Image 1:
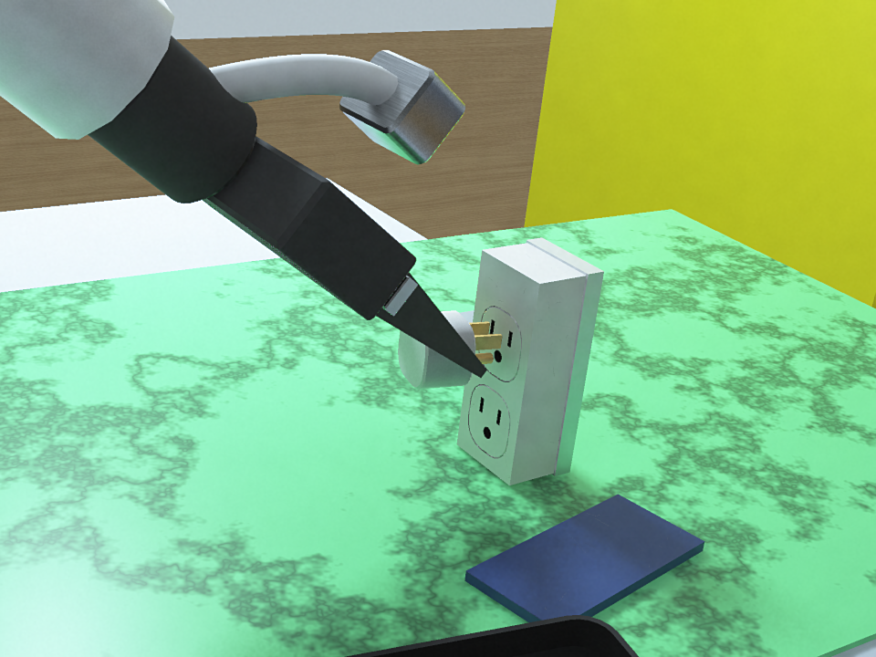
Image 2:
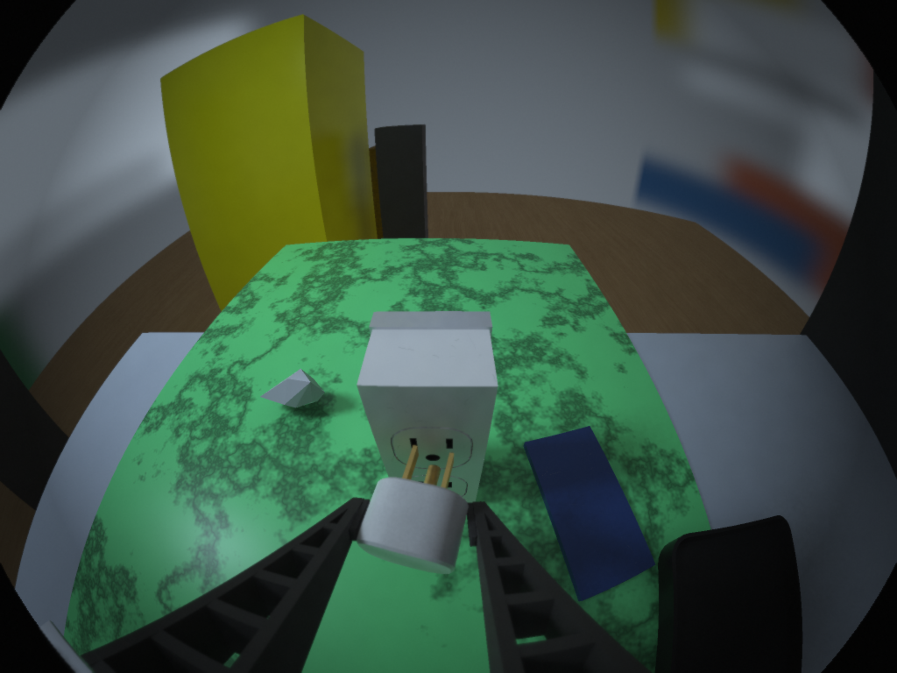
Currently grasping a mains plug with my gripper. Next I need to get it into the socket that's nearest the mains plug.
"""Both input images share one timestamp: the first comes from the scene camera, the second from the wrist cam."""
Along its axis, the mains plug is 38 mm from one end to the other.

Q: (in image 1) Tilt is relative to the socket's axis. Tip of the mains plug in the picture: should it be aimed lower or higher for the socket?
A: higher

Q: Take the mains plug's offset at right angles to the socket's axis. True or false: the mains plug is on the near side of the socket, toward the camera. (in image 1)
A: True

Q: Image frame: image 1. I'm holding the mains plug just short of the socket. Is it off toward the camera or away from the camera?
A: It's off toward the camera.

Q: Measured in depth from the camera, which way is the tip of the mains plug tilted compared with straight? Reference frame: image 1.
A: Toward the camera

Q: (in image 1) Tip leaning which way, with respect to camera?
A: Toward the camera.

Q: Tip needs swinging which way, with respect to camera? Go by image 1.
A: Away from the camera.
